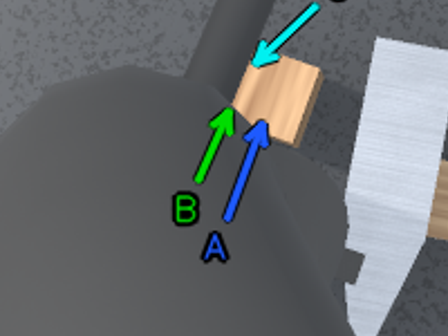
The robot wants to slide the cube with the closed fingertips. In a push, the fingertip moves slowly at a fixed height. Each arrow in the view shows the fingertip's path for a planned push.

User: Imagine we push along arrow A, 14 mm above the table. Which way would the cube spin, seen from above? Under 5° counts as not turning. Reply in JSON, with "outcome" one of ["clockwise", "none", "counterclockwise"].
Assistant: {"outcome": "none"}
